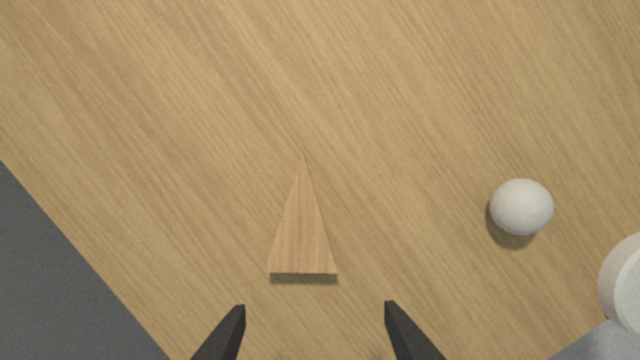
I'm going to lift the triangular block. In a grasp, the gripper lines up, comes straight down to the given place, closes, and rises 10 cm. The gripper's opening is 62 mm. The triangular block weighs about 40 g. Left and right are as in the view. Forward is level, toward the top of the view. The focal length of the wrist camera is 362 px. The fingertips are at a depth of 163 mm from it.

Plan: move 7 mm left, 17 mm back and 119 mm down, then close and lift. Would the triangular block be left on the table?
No
